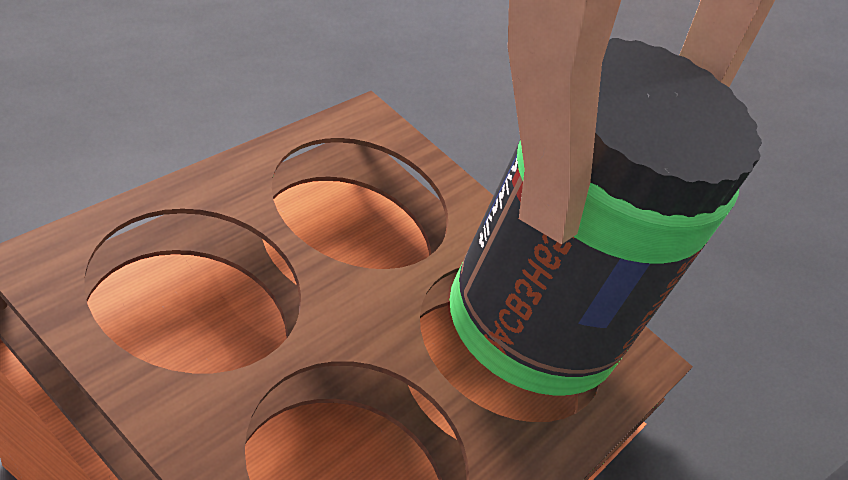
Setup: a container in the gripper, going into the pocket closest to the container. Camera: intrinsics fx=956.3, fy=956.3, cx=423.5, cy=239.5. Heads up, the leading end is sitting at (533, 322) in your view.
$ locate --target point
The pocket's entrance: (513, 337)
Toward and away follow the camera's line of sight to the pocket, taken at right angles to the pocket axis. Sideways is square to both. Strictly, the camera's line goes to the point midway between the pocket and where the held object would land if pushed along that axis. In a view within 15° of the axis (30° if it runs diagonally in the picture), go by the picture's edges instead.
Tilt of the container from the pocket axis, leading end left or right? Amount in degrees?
right, 1°

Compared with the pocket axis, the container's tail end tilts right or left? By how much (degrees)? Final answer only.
left, 1°

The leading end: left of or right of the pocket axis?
right

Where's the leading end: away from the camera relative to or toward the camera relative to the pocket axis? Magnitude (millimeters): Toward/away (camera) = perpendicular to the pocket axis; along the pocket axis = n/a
toward, 0.8 mm

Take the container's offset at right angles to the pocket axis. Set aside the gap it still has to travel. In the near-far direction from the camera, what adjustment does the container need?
Move it farther from the camera.
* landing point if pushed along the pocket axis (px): (520, 344)
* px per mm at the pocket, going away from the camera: 2.1
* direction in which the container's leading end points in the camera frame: [-0.27, 0.66, 0.70]

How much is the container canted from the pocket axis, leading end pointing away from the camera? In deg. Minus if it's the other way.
2

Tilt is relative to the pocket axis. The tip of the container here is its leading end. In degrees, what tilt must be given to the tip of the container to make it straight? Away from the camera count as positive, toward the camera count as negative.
-2°
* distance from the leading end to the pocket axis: 3.2 mm
